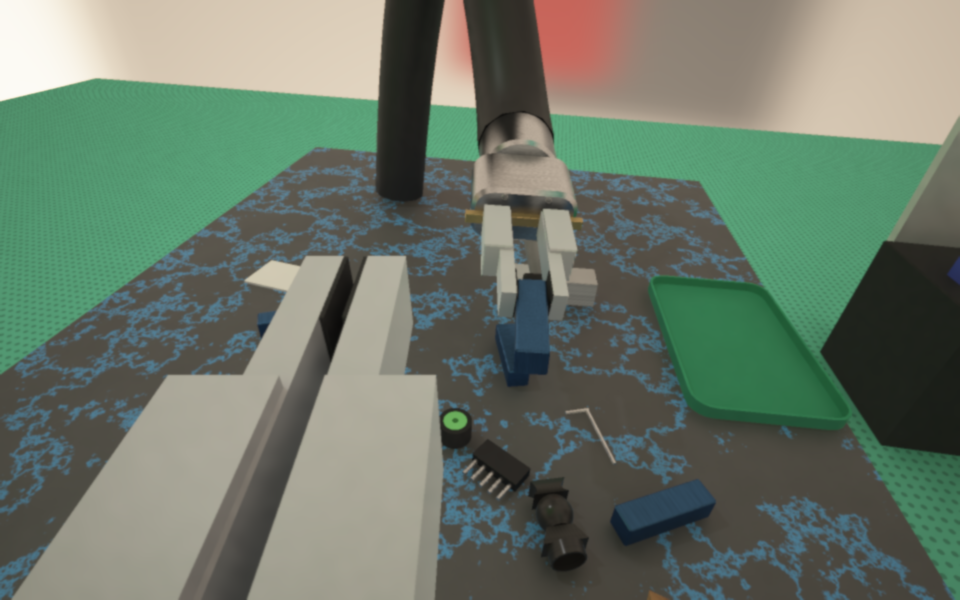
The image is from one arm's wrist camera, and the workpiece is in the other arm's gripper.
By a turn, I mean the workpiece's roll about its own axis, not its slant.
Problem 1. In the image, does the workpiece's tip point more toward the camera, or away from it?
toward
